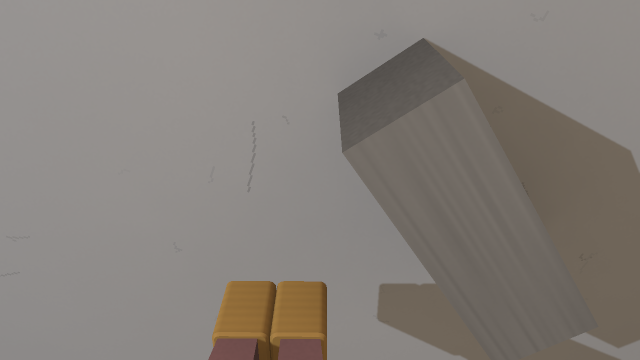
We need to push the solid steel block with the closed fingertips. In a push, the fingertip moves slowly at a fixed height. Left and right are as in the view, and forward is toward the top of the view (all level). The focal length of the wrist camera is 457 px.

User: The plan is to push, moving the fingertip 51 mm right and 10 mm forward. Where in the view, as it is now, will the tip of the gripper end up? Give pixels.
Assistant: (523, 269)

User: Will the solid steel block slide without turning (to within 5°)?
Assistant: No.

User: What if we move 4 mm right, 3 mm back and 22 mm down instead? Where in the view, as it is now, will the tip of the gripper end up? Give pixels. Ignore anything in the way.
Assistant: (300, 254)
